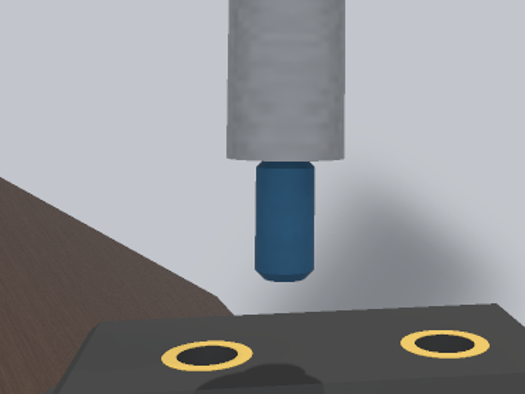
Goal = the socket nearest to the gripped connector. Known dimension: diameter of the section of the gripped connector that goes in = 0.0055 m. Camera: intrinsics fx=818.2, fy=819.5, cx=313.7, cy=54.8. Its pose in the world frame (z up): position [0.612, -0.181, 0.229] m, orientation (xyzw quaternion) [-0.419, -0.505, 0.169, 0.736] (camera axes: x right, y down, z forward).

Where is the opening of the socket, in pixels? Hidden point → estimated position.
(207, 355)

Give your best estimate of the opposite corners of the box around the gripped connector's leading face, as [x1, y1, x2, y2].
[263, 273, 305, 282]

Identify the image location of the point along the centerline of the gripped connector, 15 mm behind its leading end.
(286, 114)

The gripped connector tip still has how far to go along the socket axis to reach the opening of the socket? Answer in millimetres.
7.4 mm

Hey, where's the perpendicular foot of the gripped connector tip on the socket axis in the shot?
(206, 275)

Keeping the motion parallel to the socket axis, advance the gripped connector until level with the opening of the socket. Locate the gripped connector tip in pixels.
(285, 359)

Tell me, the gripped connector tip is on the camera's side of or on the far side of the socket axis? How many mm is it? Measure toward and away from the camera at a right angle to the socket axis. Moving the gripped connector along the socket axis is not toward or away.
2.1 mm to the camera's side

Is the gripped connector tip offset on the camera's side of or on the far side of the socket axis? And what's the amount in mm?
2.1 mm to the camera's side

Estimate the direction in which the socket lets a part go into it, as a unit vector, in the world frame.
[0.21, 0.59, -0.78]

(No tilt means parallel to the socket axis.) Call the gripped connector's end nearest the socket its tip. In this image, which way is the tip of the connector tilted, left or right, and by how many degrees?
Left, 2 degrees

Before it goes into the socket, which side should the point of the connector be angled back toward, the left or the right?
It should be angled back toward the right.

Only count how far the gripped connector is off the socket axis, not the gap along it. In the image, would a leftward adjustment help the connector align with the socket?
Yes

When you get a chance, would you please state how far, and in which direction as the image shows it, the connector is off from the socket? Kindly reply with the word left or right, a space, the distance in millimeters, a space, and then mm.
right 7.3 mm

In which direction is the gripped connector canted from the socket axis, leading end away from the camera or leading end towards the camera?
Towards

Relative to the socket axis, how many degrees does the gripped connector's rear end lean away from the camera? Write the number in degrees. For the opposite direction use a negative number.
2

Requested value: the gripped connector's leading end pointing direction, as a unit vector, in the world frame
[0.23, 0.55, -0.80]

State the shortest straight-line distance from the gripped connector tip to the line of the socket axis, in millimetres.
7.5
